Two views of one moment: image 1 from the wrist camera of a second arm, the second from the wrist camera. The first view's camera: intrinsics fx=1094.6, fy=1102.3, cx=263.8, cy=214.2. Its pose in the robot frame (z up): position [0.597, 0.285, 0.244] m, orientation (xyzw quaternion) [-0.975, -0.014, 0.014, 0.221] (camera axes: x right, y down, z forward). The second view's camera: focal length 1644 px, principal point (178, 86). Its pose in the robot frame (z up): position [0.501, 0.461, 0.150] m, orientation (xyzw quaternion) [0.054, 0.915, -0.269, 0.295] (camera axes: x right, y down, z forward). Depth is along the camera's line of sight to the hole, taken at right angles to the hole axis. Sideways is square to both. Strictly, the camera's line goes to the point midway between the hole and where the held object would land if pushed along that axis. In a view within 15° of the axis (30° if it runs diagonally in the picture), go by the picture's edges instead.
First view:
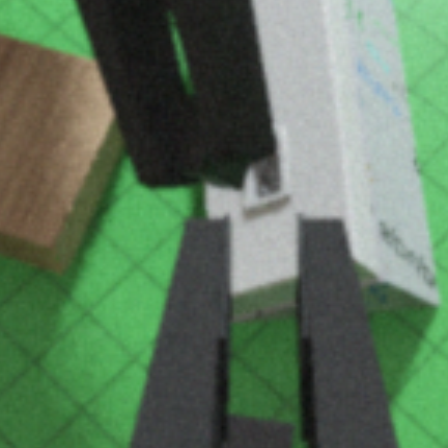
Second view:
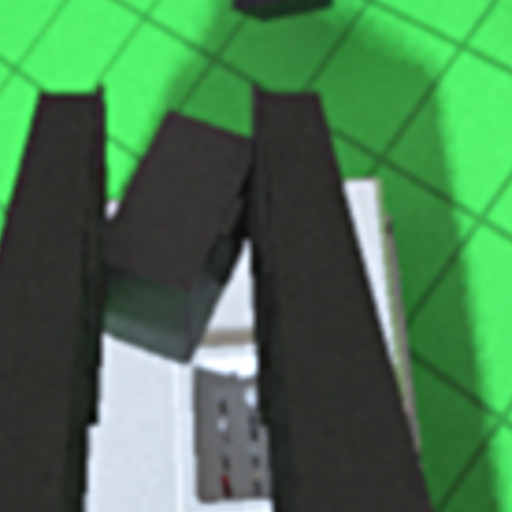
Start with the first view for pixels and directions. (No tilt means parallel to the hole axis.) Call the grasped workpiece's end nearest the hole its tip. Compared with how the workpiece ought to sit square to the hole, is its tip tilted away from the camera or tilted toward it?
Toward it
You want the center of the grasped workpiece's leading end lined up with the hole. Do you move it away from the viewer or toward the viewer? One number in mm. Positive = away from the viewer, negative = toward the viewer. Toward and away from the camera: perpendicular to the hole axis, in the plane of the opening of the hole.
7.2
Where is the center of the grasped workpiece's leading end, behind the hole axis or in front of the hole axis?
In front
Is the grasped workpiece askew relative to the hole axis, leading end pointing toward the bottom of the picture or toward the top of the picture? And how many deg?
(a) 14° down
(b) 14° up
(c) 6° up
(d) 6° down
c
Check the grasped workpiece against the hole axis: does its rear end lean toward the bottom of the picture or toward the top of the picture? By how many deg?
Down, 6°
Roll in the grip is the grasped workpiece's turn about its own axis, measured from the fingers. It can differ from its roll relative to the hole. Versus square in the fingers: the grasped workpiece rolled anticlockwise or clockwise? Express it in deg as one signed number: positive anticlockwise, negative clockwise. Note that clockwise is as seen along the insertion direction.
-23
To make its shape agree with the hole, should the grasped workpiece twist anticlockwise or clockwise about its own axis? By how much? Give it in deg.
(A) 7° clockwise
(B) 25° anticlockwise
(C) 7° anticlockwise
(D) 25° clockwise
B
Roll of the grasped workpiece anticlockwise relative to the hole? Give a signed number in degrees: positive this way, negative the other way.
-25
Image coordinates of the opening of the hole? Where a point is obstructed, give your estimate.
(263, 167)
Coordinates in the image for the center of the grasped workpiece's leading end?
(238, 156)
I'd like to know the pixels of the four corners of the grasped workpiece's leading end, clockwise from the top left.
(232, 122), (262, 124), (244, 191), (214, 188)
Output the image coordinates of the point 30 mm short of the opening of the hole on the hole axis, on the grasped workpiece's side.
(192, 113)
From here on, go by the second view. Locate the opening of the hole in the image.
(236, 428)
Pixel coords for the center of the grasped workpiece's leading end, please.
(178, 286)
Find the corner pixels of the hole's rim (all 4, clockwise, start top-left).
(190, 361), (275, 355), (285, 498), (195, 505)
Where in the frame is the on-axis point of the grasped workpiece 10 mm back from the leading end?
(178, 229)
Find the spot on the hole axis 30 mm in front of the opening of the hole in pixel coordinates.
(208, 284)
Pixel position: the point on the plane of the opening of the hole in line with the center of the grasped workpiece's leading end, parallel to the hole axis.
(197, 371)
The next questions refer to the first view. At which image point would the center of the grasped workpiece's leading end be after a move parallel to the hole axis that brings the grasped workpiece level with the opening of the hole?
(279, 187)
